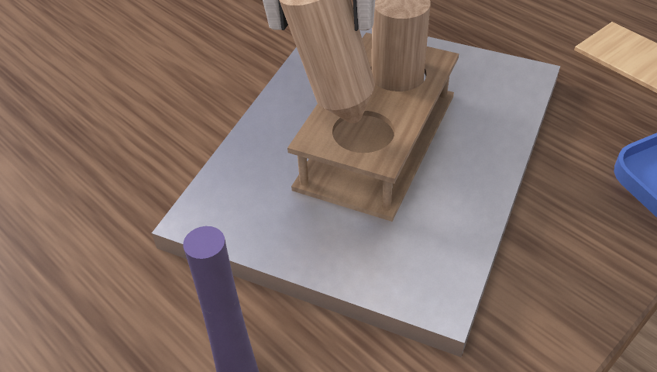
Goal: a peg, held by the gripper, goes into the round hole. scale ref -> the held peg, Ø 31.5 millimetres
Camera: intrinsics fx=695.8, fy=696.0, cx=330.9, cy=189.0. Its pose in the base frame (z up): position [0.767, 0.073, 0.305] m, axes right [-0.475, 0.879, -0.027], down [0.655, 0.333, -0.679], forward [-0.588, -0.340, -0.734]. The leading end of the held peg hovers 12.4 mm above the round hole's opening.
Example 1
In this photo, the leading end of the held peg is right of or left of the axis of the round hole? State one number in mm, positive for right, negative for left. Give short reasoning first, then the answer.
Tip at (354, 118), round hole at (363, 131)
Gap along the axis ≈ 12.4 mm
Pushed straight in, it lands at (354, 135)
Its miss has a component of 8.7 px left
Scale that way ≈ 1.84 px/mm
Offset = 8.7 / 1.84 = 4.7 mm
Final answer: -4.7
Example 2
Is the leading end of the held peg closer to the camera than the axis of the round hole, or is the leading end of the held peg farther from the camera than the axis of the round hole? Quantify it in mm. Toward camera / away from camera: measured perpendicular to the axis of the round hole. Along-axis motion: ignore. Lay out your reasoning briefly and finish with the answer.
Tip at (354, 118), round hole at (363, 131)
Gap along the axis ≈ 12.4 mm
Pushed straight in, it lands at (354, 135)
Its miss has a component of 4.8 px closer to the camera
Scale that way ≈ 1.25 px/mm
Offset = 4.8 / 1.25 = 3.8 mm
Final answer: Closer, 3.8 mm
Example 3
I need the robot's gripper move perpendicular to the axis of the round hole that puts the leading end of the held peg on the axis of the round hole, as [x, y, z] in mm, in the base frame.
[-5.6, 2.5, 0.0]
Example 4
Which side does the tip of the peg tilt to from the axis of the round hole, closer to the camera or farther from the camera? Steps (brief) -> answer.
If it were straight, the peg would be seen about 49° from end-on
It's seen about 54° from end-on
Its upper end leans 54 - 49 = 5° farther from the camera, so its tip points closer to the camera
Final answer: Closer
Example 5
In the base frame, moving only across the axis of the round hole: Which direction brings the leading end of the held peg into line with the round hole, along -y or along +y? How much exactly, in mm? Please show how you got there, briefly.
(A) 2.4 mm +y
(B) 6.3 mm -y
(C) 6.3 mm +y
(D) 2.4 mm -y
Move right ≈ 4.7 mm, along [-0.45, 0.89, 0.00]
Move farther from the camera ≈ 3.9 mm, along [-0.89, -0.45, 0.00]
y: 4.7 × 0.89 + 3.9 × -0.45 = 2.4 mm
Final answer: A
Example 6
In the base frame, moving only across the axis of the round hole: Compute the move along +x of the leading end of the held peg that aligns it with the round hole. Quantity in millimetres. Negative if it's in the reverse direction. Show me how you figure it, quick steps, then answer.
Move right ≈ 4.7 mm, along [-0.45, 0.89, 0.00]
Move farther from the camera ≈ 3.9 mm, along [-0.89, -0.45, 0.00]
x: 4.7 × -0.45 + 3.9 × -0.89 = -5.6 mm
Final answer: -5.6
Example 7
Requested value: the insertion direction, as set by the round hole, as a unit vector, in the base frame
[0.00, 0.00, -1.00]
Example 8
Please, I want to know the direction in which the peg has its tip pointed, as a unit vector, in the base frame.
[-0.06, 0.26, -0.97]
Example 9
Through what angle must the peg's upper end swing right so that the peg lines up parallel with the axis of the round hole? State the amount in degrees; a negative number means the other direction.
15
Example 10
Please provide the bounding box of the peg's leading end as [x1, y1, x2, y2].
[347, 114, 361, 123]
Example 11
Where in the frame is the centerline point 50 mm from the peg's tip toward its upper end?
(328, 39)
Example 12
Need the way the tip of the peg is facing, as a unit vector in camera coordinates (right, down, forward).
[0.28, 0.70, 0.65]
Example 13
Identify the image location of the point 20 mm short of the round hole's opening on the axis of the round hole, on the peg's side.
(363, 102)
